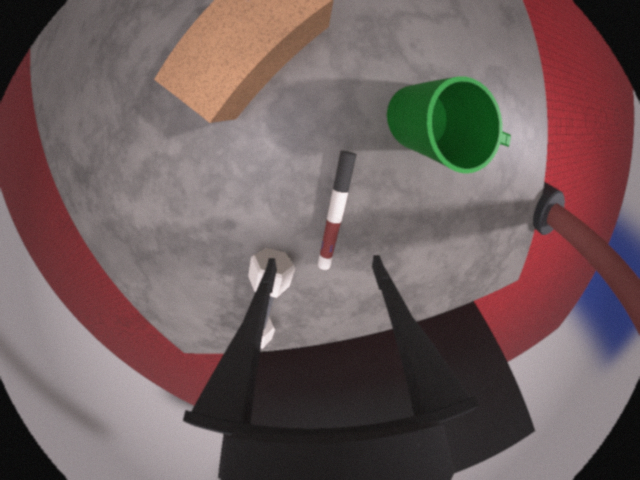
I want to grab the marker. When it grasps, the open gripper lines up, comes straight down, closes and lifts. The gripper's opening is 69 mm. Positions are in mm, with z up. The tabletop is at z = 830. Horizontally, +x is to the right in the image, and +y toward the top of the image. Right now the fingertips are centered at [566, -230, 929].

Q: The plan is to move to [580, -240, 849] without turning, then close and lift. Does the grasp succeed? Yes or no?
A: No

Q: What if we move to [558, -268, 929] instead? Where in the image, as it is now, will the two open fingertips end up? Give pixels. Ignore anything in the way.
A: [271, 298] and [355, 296]

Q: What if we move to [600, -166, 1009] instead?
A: [337, 267] and [527, 252]

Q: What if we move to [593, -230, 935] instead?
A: [313, 268] and [408, 264]

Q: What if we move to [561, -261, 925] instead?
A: [275, 289] and [359, 287]
